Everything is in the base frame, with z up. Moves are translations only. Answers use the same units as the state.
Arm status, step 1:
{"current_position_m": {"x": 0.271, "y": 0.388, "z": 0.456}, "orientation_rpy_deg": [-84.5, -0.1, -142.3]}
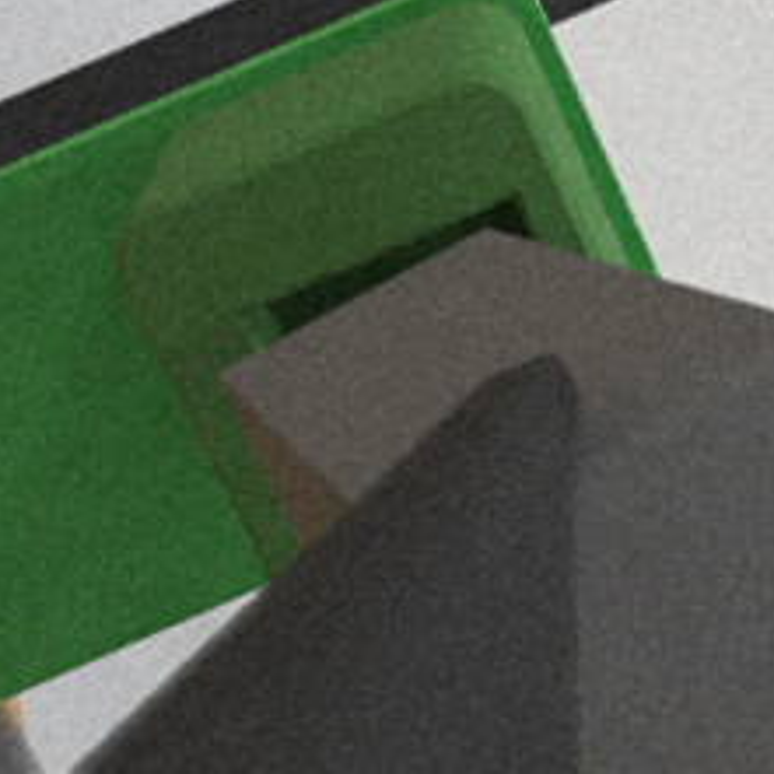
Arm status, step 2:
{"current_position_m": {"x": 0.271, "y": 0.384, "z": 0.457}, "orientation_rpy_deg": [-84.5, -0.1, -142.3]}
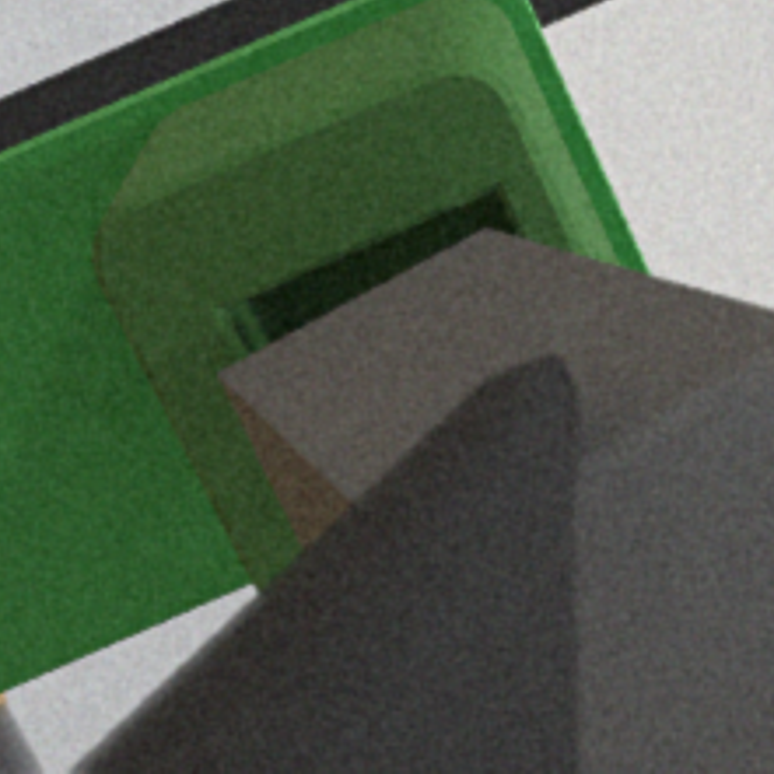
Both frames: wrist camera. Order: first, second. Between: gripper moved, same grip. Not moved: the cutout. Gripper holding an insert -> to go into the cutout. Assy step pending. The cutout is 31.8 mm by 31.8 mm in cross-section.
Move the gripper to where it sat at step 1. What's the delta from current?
{"x": 0.000, "y": 0.004, "z": -0.001}
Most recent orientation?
[-84.5, -0.1, -142.3]
